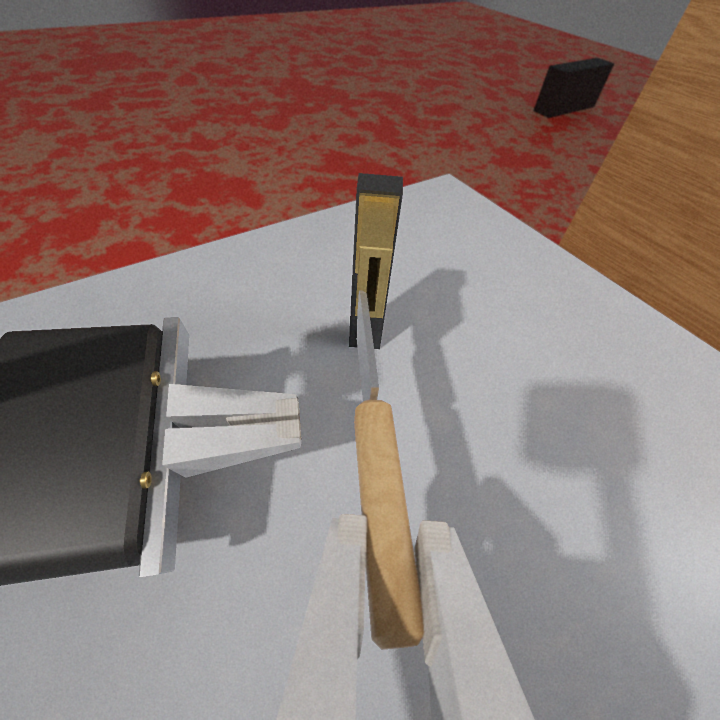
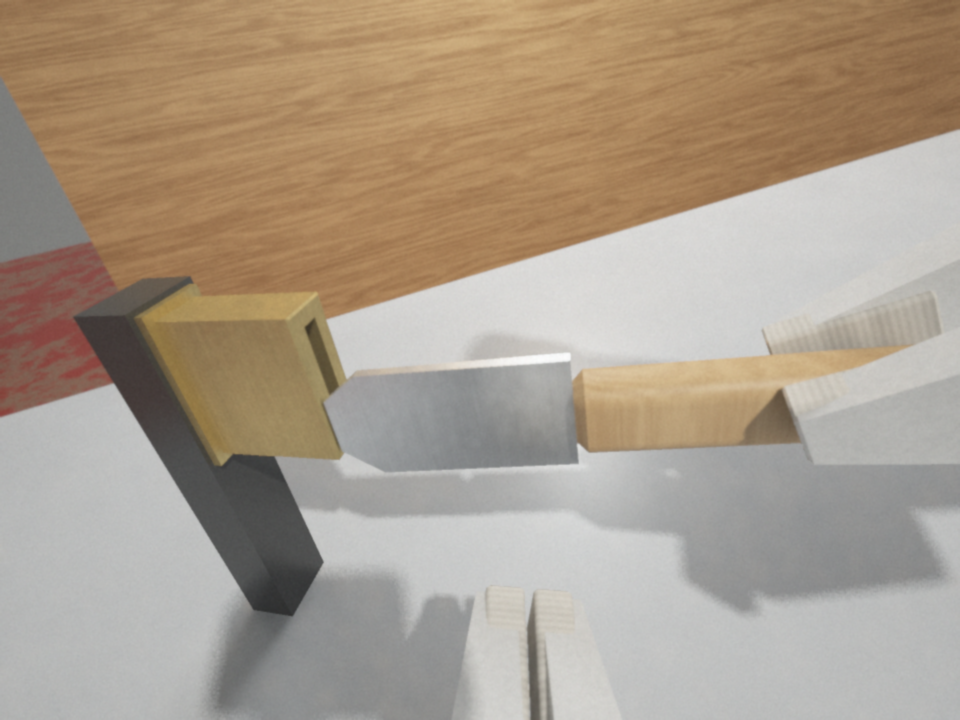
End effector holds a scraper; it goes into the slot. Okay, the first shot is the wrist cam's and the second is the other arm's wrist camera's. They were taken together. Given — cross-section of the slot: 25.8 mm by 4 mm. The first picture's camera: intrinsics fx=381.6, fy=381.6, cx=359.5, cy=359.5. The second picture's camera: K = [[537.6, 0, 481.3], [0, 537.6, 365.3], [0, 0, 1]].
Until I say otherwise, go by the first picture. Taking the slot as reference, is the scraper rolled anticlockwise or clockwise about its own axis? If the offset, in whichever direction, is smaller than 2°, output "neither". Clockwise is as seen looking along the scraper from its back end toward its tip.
neither
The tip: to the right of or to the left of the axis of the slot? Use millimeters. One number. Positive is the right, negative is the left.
-4.3
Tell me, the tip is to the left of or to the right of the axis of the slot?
left
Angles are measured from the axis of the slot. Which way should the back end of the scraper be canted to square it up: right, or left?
It should be canted left.
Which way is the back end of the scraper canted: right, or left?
It's canted right.
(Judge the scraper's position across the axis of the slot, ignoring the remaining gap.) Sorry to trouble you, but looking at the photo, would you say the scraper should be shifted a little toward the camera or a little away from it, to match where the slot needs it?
toward
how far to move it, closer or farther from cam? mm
closer, 8.6 mm
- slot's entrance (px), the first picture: [372, 286]
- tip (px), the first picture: [359, 302]
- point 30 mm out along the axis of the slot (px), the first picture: [368, 348]
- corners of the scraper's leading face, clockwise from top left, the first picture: [359, 290], [362, 290], [360, 314], [357, 314]
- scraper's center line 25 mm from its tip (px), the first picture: [365, 352]
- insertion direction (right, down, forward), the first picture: [0.06, -0.78, 0.62]
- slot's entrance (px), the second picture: [330, 379]
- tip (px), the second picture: [334, 426]
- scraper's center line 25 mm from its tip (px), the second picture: [455, 418]
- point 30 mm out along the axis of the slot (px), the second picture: [473, 381]
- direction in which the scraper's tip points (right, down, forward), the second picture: [-0.98, 0.08, 0.18]
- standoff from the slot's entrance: 0.3 mm
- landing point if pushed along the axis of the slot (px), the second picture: [333, 426]
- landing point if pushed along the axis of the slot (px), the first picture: [359, 302]
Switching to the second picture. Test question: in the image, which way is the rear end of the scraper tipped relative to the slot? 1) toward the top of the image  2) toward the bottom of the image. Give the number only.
1
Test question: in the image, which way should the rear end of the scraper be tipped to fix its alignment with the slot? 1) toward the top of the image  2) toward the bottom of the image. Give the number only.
2
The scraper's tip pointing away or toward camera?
toward
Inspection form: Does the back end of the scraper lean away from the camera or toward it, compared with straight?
The back end leans 6.2° away from the camera.
